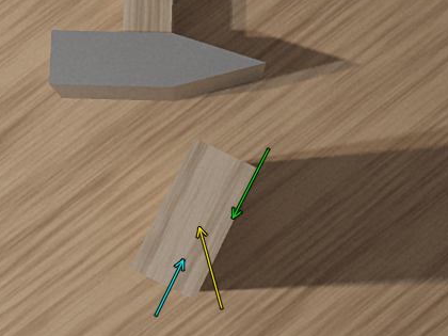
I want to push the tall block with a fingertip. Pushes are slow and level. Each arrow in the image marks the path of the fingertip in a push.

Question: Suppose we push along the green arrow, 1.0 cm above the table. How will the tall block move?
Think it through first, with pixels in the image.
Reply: The push goes from (268, 149) to (233, 217).
In the image, it goes mostly down.
The center of mass is at (197, 224). Projected to the push's height, it's at (198, 228).
The push's line passes right of the center of mass.
Pushing down, right of the center of mass, turns it clockwise.
Answer: It slides, and turns clockwise by about 15° (seen from above).
